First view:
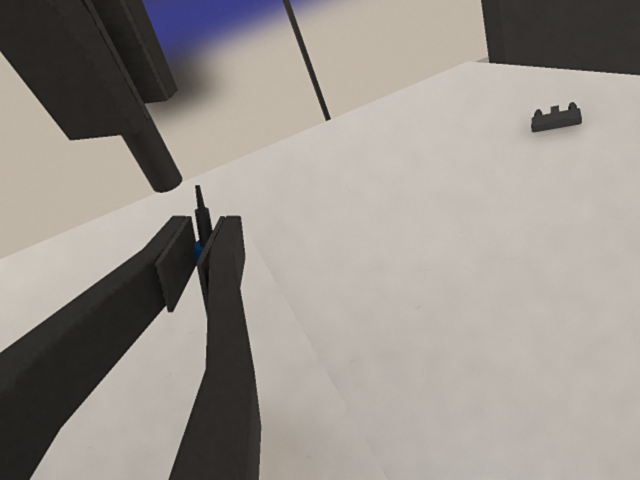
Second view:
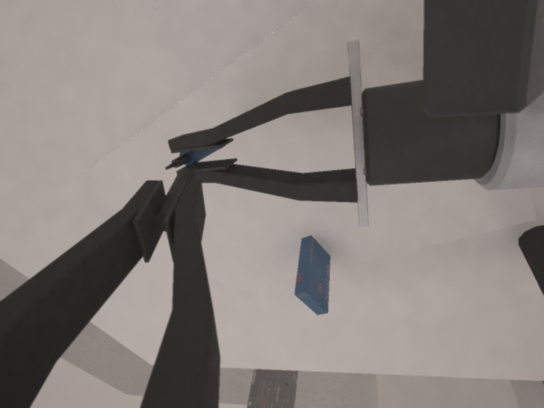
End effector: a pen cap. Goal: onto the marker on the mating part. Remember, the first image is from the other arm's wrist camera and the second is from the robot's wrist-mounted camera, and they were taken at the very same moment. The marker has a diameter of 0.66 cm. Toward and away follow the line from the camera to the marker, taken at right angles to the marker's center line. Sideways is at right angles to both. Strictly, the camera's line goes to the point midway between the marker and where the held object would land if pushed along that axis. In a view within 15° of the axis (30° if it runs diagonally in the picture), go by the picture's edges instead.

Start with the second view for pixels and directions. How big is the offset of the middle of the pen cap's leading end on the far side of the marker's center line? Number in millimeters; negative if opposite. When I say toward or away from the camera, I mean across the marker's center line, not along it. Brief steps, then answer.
The second view: leading end at (187, 175), marker at (166, 168)
The first view: leading end at (168, 184), marker at (197, 185)
Let g be the gap along the axis, d the offset away from the second view's camera, and s the offset downward in the second view
s ≈ 10.1 mm
In the second view it looks -8.3 mm out along the axis: 0.59 g + 0.81 d - 0.03 s = -8.3
In the first view it looks 1.8 mm out along the axis: 0.93 g + 0.36 d - 0.01 s = 1.8
Solving: g = 8.2 mm, d = -15.8 mm
=> -15.8

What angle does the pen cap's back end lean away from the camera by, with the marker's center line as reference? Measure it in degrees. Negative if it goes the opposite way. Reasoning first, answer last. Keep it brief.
Leading end at (187, 175)
10 mm back along its center line: (183, 183)
If it were straight, that would be at (178, 181)
The difference has a component of 2.2 px closer to the camera
At about 1.45 px/mm, that's 2.2 / 1.45 = 1.5 mm
Its back end leans asin(1.5 / 10) = 9° that way, so its leading end points farther from the camera
=> -9

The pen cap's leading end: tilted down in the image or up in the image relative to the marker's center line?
up

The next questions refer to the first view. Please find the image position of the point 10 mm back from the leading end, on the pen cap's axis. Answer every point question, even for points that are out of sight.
(154, 159)

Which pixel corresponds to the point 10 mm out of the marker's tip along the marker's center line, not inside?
(193, 161)

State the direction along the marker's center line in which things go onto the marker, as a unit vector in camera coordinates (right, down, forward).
[0.00, 0.86, 0.50]

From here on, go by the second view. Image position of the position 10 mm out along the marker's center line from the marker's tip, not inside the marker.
(157, 172)

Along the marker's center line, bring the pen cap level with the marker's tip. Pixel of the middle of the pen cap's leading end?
(193, 172)

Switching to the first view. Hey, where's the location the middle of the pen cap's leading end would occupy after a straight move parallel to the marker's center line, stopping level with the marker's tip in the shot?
(172, 204)

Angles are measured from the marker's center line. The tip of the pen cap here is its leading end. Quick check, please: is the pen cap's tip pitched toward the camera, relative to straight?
No

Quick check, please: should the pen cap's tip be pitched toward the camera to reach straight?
Yes
